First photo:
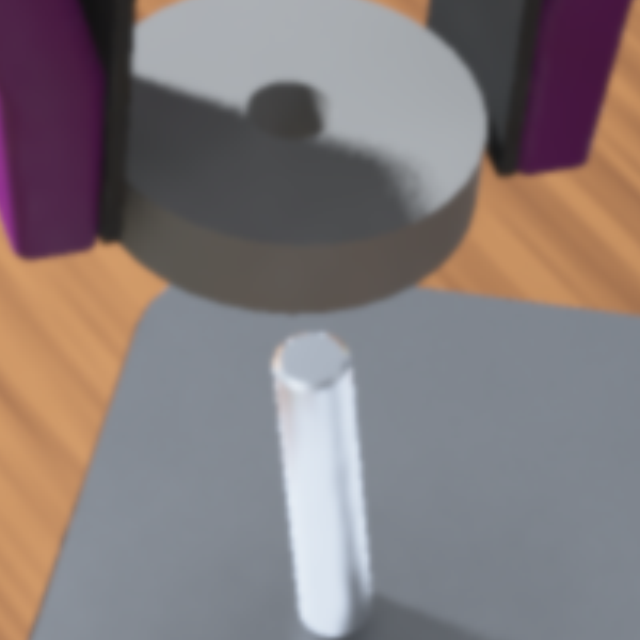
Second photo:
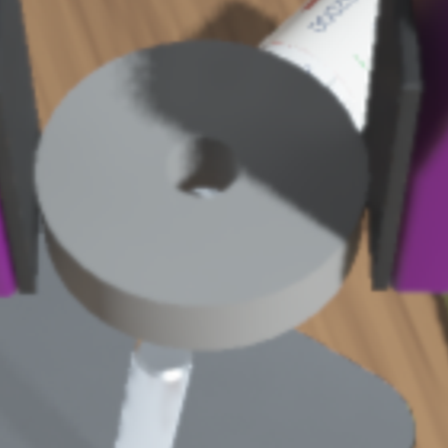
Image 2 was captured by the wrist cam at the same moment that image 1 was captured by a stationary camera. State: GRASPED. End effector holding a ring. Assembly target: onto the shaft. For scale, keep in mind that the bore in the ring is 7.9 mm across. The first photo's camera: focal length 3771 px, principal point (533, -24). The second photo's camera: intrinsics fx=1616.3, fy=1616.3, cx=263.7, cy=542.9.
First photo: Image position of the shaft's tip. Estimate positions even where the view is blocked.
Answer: (311, 358)
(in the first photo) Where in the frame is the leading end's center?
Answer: (283, 180)
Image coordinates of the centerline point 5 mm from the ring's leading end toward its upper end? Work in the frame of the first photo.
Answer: (287, 139)
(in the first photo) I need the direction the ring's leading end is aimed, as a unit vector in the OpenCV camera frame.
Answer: [-0.11, 0.77, 0.62]
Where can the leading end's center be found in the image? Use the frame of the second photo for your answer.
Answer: (203, 217)
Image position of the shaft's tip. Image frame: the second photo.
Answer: (164, 351)
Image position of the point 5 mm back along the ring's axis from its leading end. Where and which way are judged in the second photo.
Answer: (203, 188)
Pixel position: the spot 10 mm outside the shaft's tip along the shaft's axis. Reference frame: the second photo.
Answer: (174, 303)
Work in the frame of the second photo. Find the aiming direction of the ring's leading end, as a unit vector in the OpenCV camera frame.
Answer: [-0.02, 0.44, 0.90]
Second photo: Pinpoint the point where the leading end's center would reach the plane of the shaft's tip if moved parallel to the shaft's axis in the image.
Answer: (172, 352)
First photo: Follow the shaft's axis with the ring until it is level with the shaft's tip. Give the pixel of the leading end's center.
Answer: (301, 361)
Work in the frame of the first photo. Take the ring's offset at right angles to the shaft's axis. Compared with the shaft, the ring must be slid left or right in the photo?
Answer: Right
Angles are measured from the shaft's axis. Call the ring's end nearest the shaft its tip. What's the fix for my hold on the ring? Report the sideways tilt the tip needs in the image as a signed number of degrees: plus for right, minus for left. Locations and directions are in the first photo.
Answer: 8°
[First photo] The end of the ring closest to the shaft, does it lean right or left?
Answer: It leans left.
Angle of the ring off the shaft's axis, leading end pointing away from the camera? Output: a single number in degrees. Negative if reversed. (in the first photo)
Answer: -5
